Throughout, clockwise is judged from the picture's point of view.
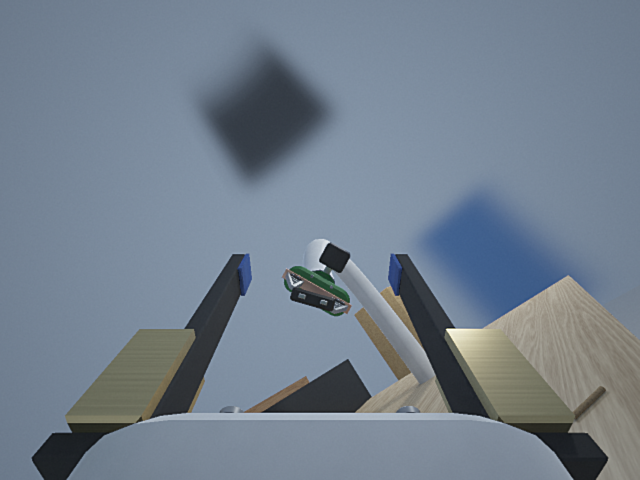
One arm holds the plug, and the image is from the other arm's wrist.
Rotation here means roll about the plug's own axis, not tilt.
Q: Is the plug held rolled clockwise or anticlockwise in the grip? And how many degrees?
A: anticlockwise, 13.3°
